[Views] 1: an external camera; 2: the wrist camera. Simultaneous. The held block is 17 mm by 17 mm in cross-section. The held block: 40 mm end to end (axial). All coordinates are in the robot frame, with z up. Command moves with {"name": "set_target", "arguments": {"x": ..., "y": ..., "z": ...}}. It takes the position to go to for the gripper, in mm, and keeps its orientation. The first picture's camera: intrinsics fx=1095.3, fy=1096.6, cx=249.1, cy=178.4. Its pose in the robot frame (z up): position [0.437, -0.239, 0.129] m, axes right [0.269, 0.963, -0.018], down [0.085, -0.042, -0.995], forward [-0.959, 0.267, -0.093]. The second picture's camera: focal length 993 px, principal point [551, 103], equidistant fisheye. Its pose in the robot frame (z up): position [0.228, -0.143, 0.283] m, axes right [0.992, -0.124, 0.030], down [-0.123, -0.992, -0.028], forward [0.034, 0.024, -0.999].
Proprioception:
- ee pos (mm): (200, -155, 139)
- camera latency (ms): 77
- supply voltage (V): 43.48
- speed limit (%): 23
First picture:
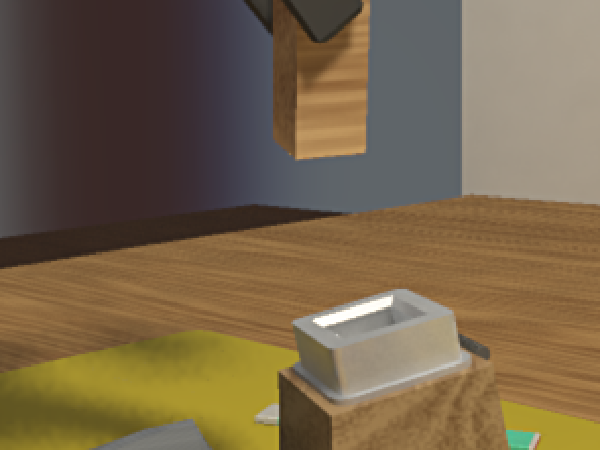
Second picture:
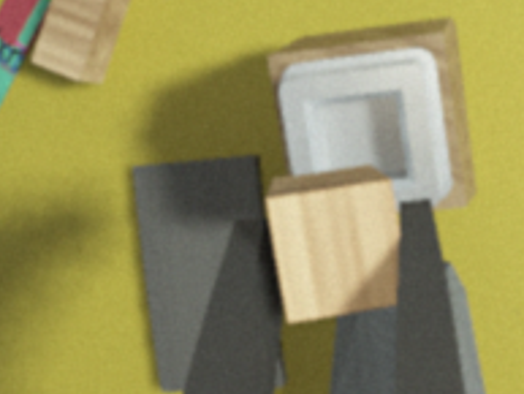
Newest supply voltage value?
43.48 V
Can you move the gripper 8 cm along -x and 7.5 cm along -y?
{"name": "set_target", "arguments": {"x": 120, "y": -230, "z": 139}}
